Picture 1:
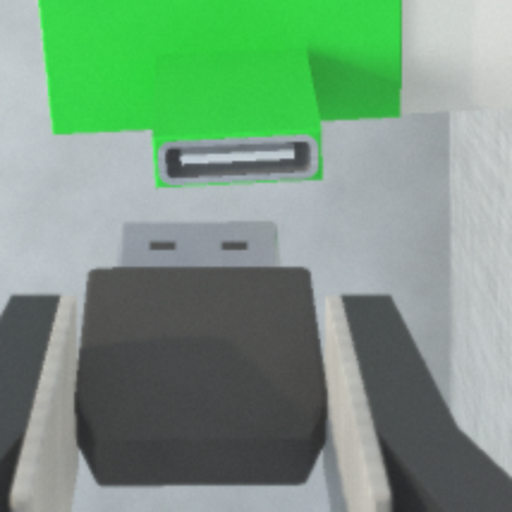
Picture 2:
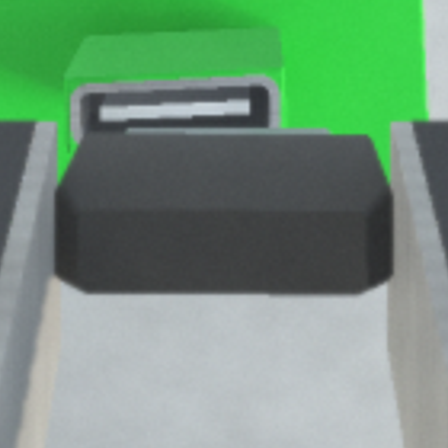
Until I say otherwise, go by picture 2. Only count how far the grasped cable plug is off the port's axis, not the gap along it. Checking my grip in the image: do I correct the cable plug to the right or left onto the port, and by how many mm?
Left, 5.9 mm
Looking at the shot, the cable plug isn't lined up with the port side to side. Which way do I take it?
Left
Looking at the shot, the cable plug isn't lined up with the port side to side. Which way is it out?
Right
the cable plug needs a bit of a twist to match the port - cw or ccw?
ccw
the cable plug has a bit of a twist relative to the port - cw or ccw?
cw
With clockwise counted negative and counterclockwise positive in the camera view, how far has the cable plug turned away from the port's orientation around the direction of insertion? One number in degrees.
-3.0°
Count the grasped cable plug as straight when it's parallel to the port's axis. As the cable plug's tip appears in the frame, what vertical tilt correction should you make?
Tip tilted up
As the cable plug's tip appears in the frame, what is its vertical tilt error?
Tip tilted down
